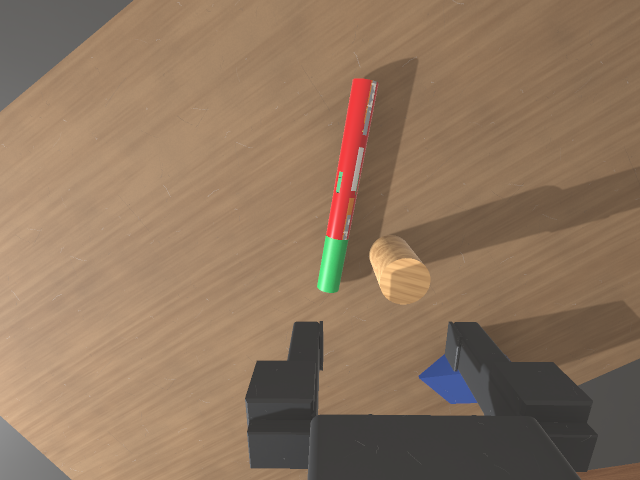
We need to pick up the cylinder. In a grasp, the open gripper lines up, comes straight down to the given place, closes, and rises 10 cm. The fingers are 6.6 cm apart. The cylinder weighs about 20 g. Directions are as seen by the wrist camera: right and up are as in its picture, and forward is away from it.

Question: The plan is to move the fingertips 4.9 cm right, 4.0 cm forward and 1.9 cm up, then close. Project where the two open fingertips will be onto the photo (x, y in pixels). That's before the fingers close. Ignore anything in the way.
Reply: [397, 291] and [497, 291]

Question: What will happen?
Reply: A finger hits the cylinder on the way in.

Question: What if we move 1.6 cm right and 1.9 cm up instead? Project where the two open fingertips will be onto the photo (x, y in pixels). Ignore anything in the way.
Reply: [352, 303] and [475, 303]

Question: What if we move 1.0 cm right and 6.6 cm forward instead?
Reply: [335, 310] and [424, 311]
